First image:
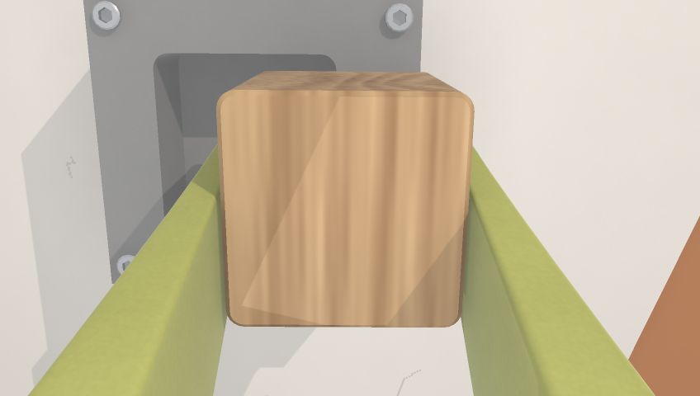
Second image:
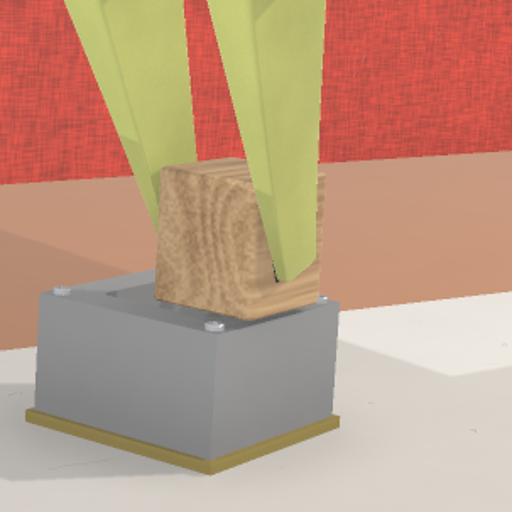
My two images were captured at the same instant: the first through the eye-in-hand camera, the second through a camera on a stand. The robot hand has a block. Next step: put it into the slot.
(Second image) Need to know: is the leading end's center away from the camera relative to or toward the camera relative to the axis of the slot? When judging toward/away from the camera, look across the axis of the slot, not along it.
toward
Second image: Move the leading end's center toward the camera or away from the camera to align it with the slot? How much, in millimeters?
16.9 mm away
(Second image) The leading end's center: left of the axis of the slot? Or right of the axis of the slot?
right
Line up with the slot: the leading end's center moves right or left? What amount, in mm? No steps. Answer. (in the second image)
17.4 mm left
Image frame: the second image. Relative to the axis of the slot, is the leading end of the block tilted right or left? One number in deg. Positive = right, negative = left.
0
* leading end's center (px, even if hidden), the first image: [345, 160]
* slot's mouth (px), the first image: [247, 144]
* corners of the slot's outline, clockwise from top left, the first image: [151, 52], [336, 54], [336, 229], [165, 228]
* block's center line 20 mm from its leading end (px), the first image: [345, 179]
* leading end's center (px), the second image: [236, 301]
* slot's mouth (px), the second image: [187, 295]
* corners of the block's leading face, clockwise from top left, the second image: [153, 299], [224, 283], [317, 303], [249, 321]
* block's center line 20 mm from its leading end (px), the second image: [239, 244]
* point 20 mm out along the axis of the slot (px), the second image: [190, 240]
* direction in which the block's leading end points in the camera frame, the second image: [-0.06, 0.99, 0.13]
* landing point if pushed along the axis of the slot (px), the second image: [235, 309]
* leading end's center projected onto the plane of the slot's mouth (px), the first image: [345, 157]
